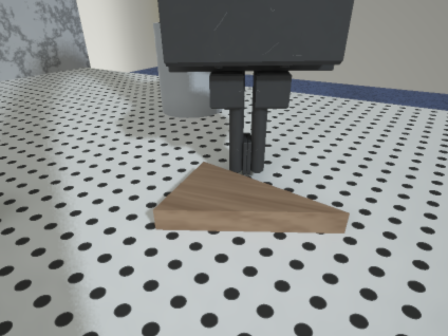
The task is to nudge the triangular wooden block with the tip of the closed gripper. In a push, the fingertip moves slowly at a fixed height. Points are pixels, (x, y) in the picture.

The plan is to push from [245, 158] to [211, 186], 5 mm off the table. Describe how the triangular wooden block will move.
It slides, and turns counterclockwise by about 25° (seen from above).
